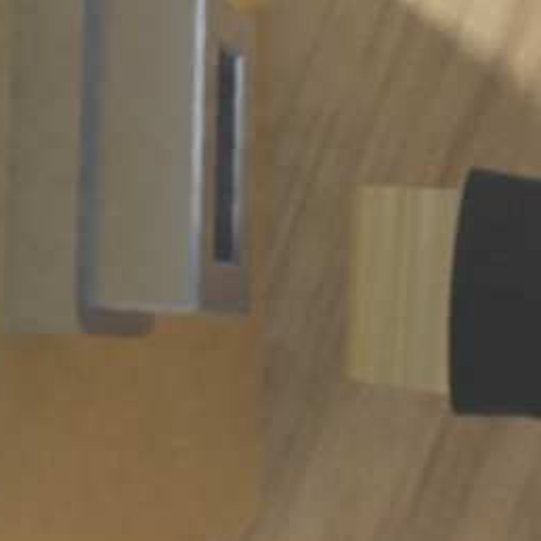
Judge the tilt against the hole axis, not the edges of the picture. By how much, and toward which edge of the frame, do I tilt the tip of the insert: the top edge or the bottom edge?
4° toward the bottom edge
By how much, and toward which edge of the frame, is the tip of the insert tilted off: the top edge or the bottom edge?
4° toward the top edge
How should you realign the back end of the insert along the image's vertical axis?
Tilt it up
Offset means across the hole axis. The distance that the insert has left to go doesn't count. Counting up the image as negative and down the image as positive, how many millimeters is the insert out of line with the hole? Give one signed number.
+8.5 mm
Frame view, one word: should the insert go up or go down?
up
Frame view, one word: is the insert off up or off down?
down
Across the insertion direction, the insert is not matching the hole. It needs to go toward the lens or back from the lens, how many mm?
Toward the lens, 2.4 mm.
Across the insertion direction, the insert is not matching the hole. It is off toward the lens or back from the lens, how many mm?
Back from the lens, 2.4 mm.
